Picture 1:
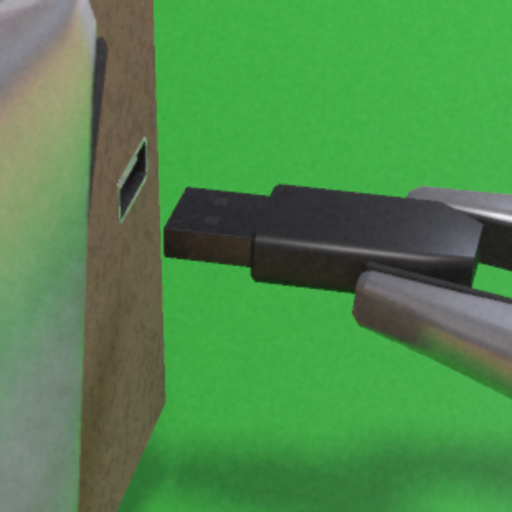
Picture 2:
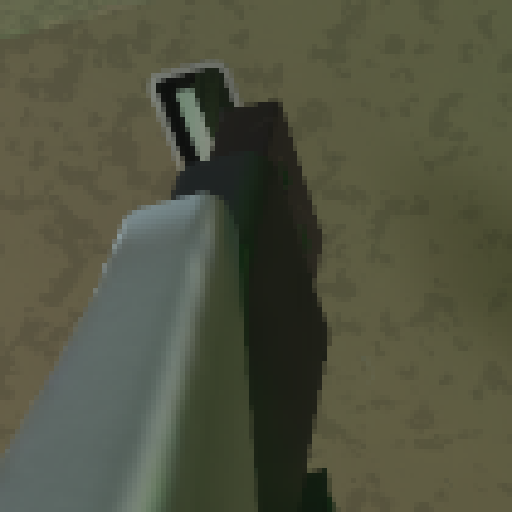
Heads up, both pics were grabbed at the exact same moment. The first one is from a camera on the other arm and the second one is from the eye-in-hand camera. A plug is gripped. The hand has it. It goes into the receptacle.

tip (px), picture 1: (174, 221)
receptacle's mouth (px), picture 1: (132, 179)
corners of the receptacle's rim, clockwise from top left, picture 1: (145, 139), (146, 174), (120, 221), (118, 185)
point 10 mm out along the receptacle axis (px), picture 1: (206, 187)
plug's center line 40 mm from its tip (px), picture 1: (476, 256)
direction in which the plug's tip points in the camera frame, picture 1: [-0.97, -0.14, 0.19]
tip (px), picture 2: (273, 175)
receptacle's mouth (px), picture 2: (213, 147)
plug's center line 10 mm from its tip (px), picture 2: (257, 243)
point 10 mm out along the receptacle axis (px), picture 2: (195, 211)
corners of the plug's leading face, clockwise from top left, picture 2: (220, 109), (280, 96), (324, 239), (266, 250)
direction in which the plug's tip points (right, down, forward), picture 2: [0.12, -0.53, 0.84]
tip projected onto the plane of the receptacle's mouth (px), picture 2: (281, 139)
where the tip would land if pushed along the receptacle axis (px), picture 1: (133, 216)
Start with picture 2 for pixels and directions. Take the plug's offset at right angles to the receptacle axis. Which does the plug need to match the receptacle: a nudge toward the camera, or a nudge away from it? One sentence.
It needs a nudge away from the camera.
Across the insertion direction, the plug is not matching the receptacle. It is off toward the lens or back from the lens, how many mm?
Toward the lens, 2.1 mm.
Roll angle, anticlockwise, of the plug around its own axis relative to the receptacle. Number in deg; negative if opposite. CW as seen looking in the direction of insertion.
-1.5
